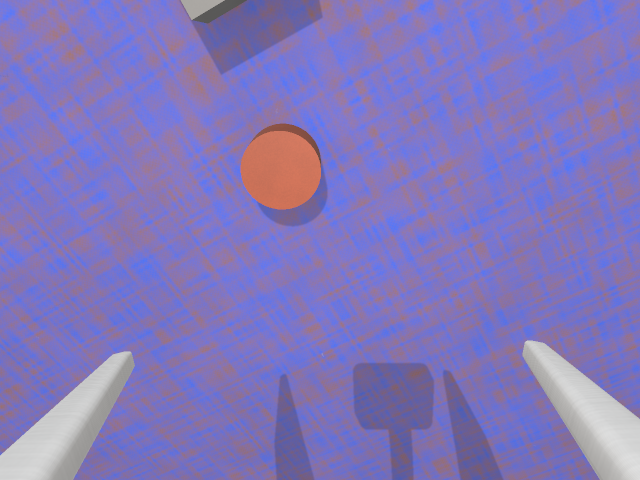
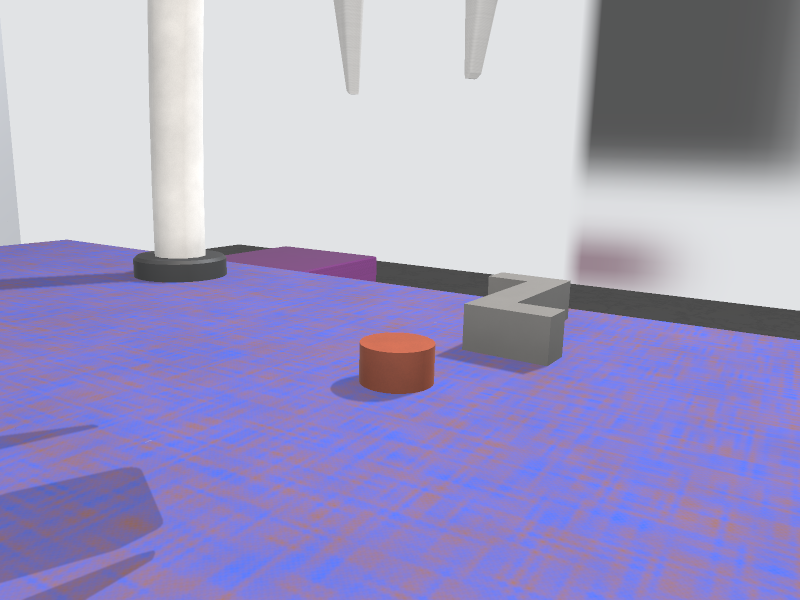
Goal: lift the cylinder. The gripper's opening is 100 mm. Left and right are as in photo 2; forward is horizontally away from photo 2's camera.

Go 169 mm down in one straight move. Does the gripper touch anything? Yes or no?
Yes
